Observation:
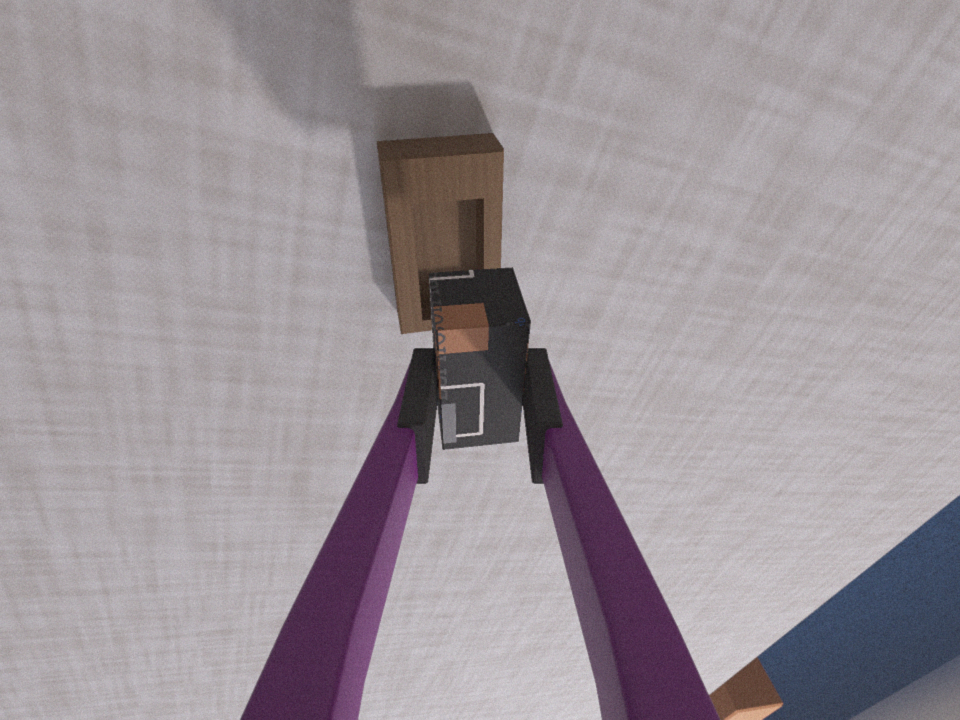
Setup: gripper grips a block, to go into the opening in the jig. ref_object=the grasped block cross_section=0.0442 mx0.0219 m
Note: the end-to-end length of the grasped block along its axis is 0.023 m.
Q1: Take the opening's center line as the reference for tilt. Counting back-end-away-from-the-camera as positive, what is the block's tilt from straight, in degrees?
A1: 2 degrees
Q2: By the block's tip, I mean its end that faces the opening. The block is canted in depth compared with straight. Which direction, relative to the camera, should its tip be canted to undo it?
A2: Away from the camera
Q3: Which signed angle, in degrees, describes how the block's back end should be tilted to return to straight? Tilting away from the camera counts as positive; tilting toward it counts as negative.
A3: -2°
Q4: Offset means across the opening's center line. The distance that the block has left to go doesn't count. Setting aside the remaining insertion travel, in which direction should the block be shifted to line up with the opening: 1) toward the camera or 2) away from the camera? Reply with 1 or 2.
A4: 2
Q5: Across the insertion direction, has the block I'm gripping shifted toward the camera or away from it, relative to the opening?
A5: It has shifted toward the camera.
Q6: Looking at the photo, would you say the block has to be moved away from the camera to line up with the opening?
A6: Yes
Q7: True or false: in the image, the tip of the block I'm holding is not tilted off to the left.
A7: True
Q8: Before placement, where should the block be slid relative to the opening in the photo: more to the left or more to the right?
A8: It should be slid more to the right.
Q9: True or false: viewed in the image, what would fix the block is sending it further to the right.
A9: True
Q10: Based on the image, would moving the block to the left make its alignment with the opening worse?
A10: Yes
